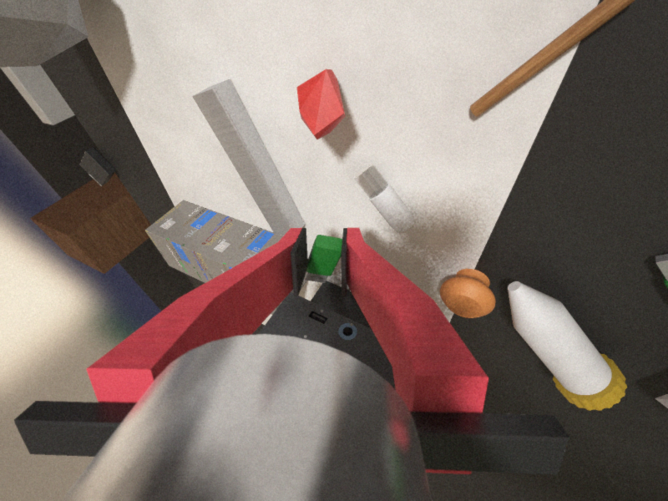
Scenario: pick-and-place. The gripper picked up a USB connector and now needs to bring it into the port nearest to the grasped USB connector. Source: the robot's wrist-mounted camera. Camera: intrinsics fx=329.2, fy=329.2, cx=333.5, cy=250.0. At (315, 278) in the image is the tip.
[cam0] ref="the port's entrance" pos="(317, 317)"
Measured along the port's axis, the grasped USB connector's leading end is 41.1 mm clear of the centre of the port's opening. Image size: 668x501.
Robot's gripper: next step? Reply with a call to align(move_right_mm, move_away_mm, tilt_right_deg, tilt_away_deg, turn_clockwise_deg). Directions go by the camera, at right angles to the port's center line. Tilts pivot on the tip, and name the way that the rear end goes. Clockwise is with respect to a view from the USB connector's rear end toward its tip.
align(-1.4, -1.9, -14, 12, 26)
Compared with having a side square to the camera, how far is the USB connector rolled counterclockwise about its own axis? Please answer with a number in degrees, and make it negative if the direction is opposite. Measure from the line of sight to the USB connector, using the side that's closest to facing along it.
15.6
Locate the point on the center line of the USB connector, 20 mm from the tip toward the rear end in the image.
(322, 261)
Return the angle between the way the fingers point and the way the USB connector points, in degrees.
54.6
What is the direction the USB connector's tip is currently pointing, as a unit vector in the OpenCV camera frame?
[-0.23, 0.51, 0.83]
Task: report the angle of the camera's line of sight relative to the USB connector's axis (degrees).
28.2
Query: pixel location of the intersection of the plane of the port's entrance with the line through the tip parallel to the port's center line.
(319, 314)
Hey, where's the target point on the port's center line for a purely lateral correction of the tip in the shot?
(313, 281)
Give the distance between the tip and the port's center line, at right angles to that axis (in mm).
2
